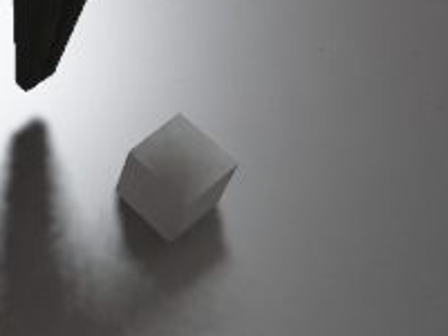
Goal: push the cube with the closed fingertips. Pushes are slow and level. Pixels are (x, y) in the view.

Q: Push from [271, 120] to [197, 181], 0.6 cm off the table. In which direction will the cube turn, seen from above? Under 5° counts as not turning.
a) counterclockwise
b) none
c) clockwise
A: c
